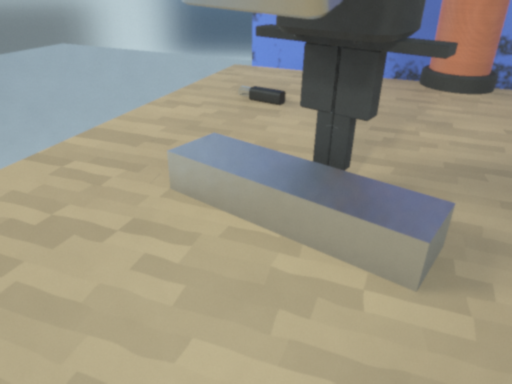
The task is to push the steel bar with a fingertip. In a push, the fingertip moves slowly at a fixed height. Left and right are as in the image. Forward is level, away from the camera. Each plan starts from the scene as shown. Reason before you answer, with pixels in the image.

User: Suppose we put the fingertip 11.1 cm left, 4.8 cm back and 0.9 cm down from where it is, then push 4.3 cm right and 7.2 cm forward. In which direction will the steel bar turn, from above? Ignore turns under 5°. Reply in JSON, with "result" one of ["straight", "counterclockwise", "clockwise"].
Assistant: Center of mass: (293, 195)
Path: (139, 212) to (227, 160)
Looking along the push, its line passes 6.6 cm left of the center of mass.
Pushing on the left turns it clockwise.
Answer: {"result": "clockwise"}

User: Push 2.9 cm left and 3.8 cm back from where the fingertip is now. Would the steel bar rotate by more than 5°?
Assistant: Center of mass: (293, 195)
Path: (330, 165) to (290, 192)
The line of the push goes through the center of mass.
That leaves almost no lever to turn it.
Answer: No
